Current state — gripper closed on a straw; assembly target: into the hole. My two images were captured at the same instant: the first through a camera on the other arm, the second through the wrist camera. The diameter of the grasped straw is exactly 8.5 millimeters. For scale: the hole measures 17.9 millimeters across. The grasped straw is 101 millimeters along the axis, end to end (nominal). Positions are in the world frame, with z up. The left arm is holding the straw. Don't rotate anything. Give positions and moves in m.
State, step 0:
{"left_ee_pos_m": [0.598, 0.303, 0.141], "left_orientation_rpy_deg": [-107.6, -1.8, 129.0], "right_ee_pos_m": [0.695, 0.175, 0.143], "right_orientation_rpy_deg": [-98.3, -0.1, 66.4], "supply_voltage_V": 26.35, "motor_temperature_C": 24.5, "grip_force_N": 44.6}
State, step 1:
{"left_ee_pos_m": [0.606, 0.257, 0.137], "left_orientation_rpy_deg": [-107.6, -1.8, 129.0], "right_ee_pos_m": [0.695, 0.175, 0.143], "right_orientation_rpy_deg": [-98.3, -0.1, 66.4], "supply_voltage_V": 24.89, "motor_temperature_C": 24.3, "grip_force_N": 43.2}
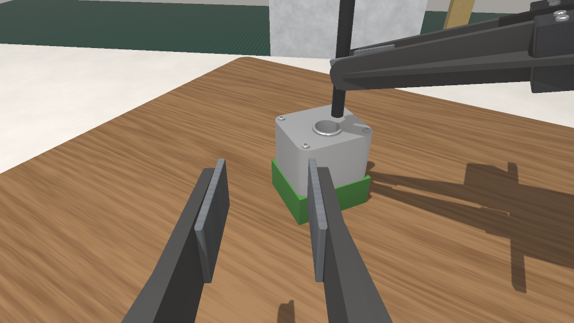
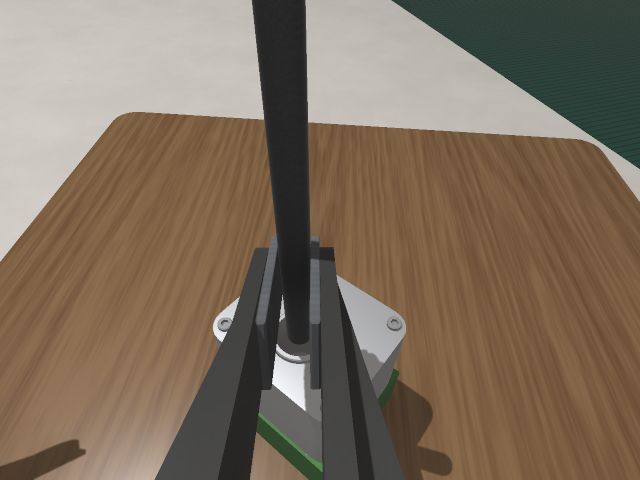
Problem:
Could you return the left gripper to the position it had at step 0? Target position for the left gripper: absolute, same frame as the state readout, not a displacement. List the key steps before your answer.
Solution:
Now at [0.606, 0.257, 0.137]
Move by [-0.008, 0.046, 0.004]
x: 0.606 - 0.008 = 0.598
y: 0.257 + 0.046 = 0.303
z: 0.137 + 0.004 = 0.141
Final answer: [0.598, 0.303, 0.141]
